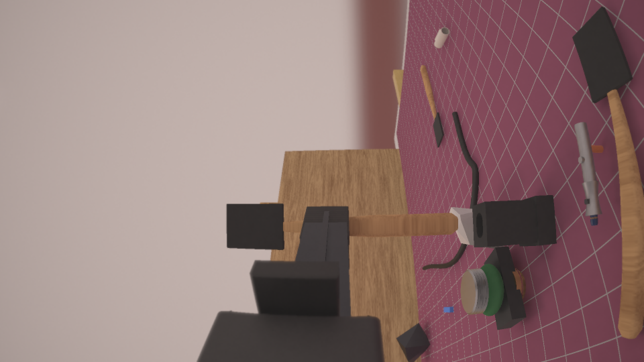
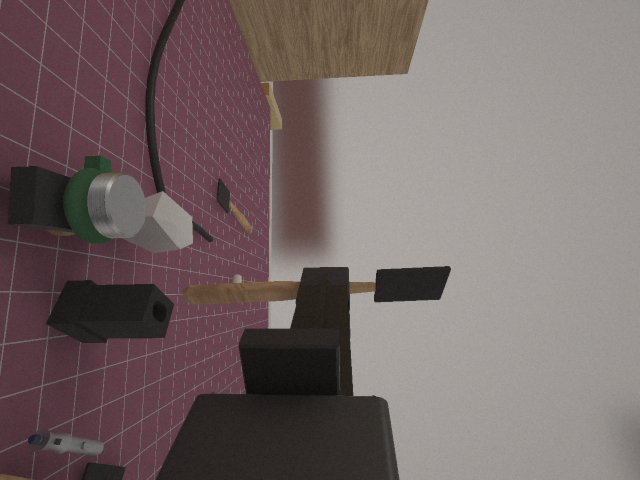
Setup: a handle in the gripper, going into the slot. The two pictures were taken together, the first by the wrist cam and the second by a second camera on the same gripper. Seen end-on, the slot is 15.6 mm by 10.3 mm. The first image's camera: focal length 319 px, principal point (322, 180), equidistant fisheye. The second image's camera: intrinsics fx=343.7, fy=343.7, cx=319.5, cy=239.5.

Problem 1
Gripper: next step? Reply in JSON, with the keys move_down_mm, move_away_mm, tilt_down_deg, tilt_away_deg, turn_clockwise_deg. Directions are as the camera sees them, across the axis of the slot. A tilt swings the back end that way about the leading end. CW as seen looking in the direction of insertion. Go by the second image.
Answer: {"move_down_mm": 9.1, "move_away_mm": -7.2, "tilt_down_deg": 2, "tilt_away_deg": -1, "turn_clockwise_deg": -7}
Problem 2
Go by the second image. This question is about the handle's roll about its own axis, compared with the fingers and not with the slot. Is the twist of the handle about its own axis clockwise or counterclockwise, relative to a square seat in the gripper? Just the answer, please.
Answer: Counterclockwise
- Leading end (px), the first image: (457, 223)
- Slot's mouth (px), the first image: (479, 225)
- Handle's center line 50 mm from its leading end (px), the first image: (380, 225)
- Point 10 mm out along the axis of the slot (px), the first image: (464, 226)
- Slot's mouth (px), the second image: (159, 311)
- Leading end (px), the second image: (185, 295)
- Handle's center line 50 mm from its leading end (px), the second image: (269, 291)
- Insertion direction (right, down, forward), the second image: [-1.00, 0.03, 0.06]
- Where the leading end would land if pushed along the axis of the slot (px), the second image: (167, 295)
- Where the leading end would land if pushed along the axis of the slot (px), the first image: (472, 222)
